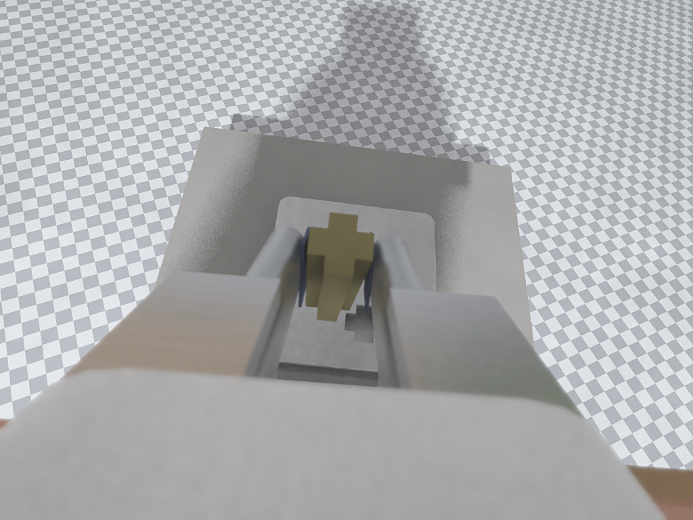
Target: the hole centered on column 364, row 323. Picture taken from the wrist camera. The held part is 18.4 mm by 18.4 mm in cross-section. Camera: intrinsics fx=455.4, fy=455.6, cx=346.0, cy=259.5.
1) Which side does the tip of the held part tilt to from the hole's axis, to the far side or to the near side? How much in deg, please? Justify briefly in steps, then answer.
If it were straight, the held part would be seen about 24° from end-on
It's seen about 14° from end-on
Its back end leans 24 - 14 = 10° to the near side, so its tip points to the far side
Final answer: 10° to the far side

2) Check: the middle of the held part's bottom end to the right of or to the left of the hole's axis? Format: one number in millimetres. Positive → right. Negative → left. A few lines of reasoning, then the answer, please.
Tip at (328, 299), hole at (364, 323)
Gap along the axis ≈ 39.6 mm
Pushed straight in, it lands at (322, 331)
Its miss has a component of 38.1 px left
Scale that way ≈ 2.01 px/mm
Offset = 38.1 / 2.01 = 19.0 mm
Final answer: -19.0

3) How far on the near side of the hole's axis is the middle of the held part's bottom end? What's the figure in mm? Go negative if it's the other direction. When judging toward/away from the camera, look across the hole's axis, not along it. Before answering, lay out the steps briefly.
Tip at (328, 299), hole at (364, 323)
Gap along the axis ≈ 39.6 mm
Pushed straight in, it lands at (322, 331)
Its miss has a component of 19.7 px to the near side
Scale that way ≈ 1.89 px/mm
Offset = 19.7 / 1.89 = 10.4 mm
Final answer: +10.4

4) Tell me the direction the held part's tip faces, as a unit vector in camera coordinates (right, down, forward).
[-0.09, 0.32, 0.94]
